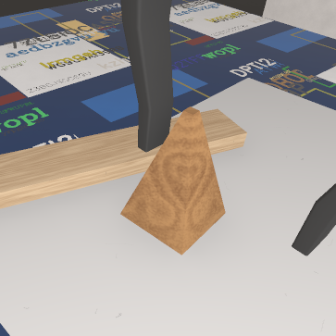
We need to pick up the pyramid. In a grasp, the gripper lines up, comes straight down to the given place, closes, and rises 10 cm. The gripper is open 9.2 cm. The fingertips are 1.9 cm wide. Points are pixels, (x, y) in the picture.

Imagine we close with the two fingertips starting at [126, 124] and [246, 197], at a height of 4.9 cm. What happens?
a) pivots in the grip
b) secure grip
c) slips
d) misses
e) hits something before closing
b
